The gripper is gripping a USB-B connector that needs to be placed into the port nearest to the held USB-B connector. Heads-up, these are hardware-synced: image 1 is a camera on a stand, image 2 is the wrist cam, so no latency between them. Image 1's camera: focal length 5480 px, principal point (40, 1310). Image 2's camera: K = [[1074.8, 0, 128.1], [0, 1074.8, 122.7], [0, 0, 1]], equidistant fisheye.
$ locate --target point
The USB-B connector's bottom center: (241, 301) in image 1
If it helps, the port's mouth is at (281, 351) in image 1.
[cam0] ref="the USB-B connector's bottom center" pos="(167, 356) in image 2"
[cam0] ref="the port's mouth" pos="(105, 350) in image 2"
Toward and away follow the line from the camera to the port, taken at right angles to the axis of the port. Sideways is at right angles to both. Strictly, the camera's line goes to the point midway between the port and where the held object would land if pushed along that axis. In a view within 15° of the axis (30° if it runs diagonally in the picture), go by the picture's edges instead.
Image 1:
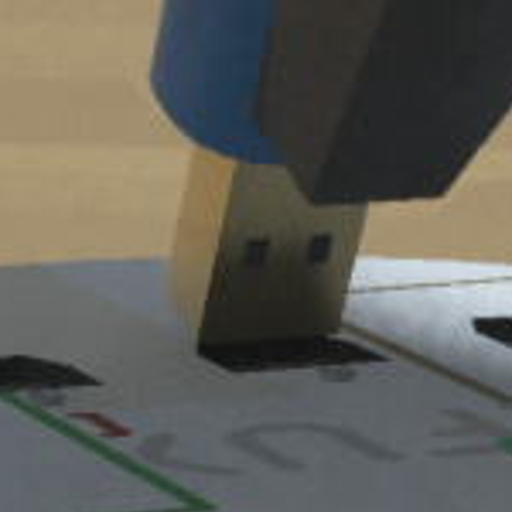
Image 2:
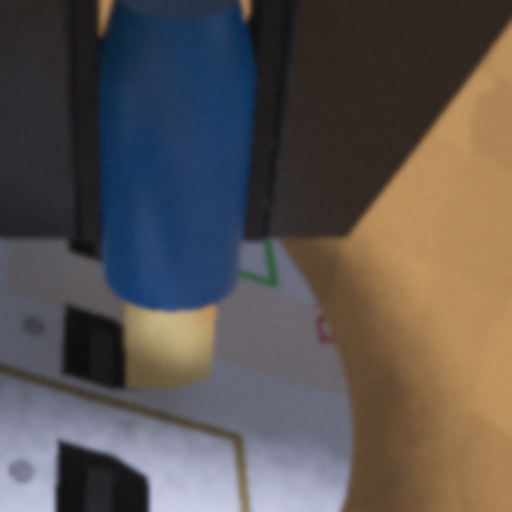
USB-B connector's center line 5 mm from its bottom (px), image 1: (259, 221)
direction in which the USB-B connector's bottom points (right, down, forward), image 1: [-0.16, 0.70, 0.70]
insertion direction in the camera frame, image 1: [0.00, 0.93, 0.37]
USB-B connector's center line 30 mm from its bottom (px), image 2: (176, 65)
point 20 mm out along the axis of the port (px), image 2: (210, 187)
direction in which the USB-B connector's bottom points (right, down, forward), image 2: [0.00, 0.82, 0.57]
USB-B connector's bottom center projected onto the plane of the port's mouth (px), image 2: (159, 367)
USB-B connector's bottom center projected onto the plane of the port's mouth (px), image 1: (241, 331)
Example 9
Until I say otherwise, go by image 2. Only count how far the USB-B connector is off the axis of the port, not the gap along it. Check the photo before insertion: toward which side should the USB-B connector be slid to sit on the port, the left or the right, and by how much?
The left, 4.8 mm
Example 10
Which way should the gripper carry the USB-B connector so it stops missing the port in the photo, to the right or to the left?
It should carry it to the left.
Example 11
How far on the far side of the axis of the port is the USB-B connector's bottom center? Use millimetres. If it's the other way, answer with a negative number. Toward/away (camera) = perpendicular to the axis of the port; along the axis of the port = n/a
2.2
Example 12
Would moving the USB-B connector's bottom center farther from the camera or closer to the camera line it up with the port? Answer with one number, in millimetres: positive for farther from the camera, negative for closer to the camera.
-2.2
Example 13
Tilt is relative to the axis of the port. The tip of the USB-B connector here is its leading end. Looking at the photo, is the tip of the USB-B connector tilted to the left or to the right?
To the right.
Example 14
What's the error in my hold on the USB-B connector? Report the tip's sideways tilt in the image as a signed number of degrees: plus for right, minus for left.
22°
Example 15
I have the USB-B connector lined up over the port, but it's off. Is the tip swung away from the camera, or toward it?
Away from the camera.
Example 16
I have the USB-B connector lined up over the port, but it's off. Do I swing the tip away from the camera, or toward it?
Toward the camera.
